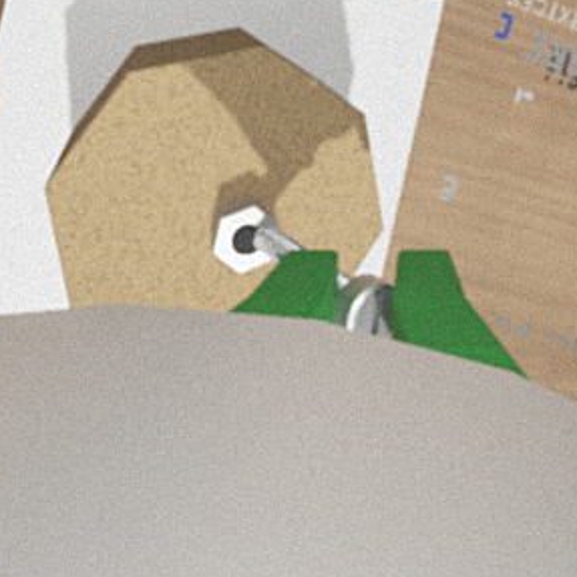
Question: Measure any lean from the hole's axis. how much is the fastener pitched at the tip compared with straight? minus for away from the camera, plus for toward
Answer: +11°
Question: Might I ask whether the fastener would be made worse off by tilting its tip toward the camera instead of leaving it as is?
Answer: Yes
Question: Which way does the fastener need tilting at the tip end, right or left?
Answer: Right
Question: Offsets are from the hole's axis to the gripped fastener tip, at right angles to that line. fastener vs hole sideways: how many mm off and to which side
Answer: 3.8 mm, right
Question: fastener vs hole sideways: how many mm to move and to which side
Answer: 3.8 mm, left
